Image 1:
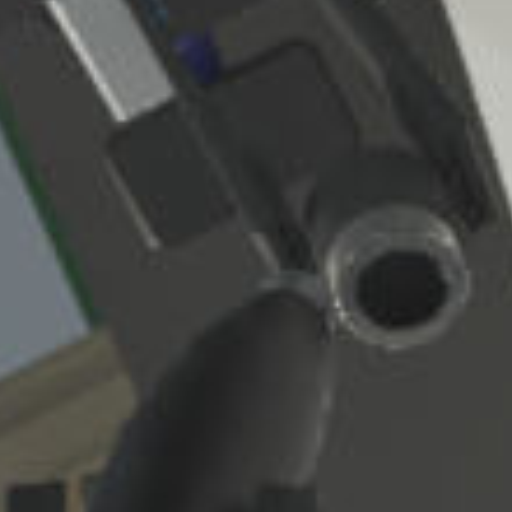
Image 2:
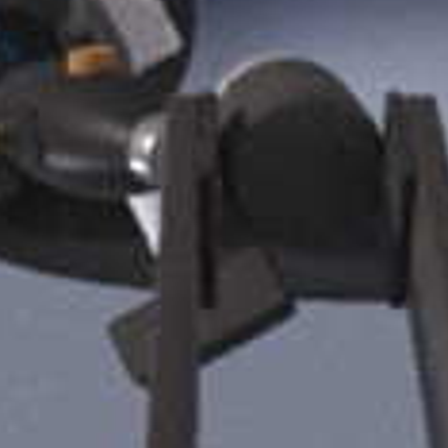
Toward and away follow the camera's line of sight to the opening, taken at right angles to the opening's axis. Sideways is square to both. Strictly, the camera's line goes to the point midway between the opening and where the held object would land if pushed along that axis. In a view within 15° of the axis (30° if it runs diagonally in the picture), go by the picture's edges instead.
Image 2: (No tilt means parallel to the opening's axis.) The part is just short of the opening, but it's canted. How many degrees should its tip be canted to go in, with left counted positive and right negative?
+22°

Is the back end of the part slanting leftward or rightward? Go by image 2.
It slants leftward.

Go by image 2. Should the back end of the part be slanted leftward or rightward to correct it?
It should be slanted rightward.

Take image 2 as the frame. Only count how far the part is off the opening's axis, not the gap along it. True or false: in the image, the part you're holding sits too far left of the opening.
True

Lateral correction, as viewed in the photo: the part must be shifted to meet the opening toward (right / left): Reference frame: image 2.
Right

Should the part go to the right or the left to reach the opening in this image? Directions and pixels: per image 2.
The right
